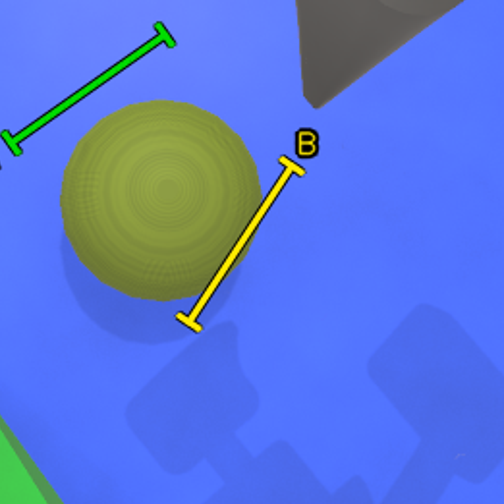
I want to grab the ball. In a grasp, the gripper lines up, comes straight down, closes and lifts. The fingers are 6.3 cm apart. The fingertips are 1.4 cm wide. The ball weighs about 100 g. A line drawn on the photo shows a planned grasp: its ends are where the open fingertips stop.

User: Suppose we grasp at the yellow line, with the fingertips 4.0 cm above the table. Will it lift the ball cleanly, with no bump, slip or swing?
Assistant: No
